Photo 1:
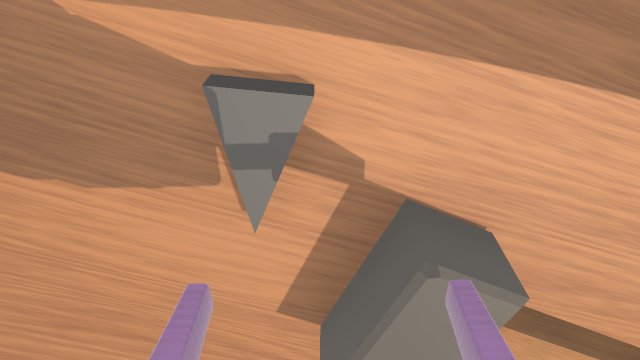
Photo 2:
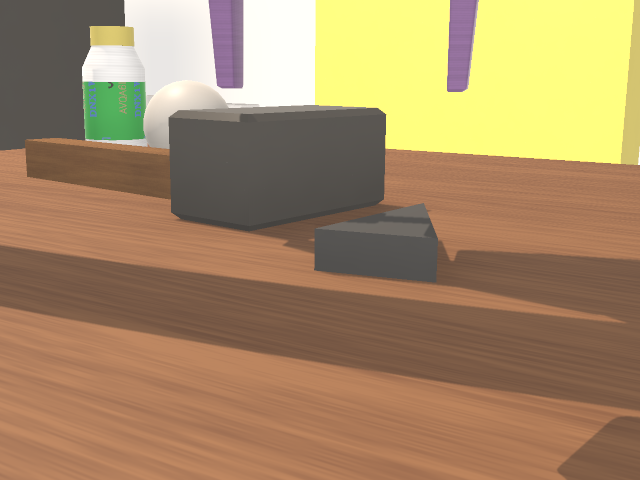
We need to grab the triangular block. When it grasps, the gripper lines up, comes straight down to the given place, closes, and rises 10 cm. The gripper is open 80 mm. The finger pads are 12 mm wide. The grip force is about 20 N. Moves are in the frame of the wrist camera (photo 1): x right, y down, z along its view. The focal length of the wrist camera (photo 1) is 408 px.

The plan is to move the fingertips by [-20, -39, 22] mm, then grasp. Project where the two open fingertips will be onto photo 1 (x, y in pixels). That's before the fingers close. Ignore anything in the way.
[174, 179] and [377, 175]

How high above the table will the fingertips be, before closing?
17 mm

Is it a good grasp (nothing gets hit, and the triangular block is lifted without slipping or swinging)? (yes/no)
no

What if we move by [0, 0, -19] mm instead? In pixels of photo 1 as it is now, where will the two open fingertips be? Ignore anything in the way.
[195, 312] and [467, 308]

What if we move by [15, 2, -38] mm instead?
[228, 346] and [555, 342]

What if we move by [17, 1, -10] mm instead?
[257, 306] and [511, 303]

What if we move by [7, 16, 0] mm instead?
[231, 341] and [467, 338]
